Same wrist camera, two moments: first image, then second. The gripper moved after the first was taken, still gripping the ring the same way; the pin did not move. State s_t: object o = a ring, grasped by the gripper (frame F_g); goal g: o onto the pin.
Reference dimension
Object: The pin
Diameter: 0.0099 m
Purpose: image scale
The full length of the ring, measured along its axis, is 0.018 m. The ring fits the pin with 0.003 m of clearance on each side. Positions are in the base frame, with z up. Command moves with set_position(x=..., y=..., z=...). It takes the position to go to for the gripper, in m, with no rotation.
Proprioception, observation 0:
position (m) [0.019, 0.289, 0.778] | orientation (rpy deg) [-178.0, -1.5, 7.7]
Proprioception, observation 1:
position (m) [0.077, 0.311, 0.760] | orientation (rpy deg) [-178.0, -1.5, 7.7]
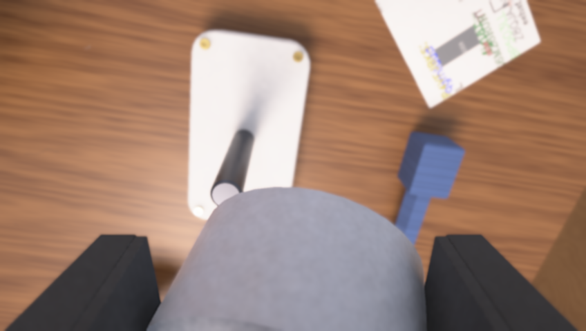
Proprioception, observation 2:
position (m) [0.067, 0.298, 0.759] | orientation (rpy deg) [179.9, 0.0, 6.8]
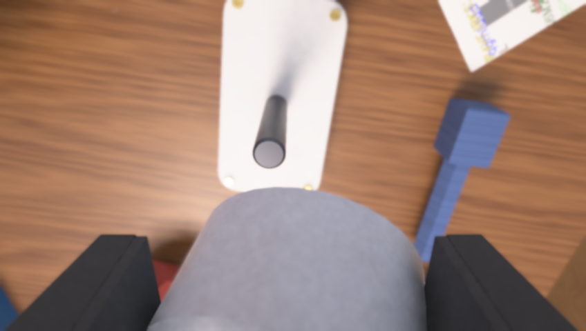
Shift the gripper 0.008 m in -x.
set_position(x=0.059, y=0.298, z=0.759)
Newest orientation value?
[179.9, 0.0, 6.8]
